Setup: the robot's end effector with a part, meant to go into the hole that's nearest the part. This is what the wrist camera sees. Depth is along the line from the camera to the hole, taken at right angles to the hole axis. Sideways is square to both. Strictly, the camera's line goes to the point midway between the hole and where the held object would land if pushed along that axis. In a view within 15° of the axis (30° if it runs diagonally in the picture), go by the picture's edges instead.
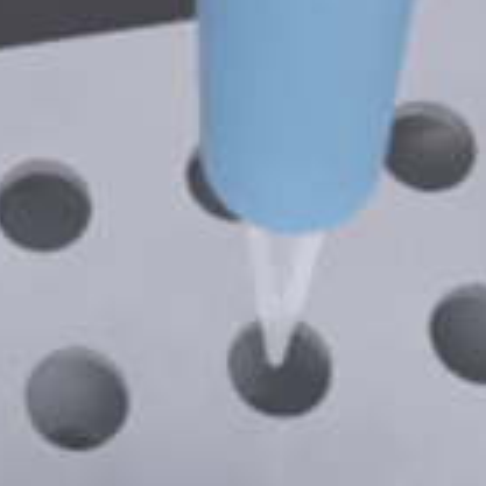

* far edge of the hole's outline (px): [294, 318]
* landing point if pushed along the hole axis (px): [275, 358]
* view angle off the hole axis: 17.9 degrees
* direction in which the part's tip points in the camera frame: [0.12, 0.51, 0.85]

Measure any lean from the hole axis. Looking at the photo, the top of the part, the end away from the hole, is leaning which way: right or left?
left

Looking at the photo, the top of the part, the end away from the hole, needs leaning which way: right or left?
right
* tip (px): [275, 357]
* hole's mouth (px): [280, 365]

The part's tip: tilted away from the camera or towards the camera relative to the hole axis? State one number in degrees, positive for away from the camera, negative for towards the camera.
2.2

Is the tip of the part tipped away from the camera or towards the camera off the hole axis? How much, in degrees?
away, 2.2 degrees
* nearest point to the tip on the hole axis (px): [280, 365]
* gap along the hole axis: 0 mm
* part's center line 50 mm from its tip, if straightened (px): [343, 132]
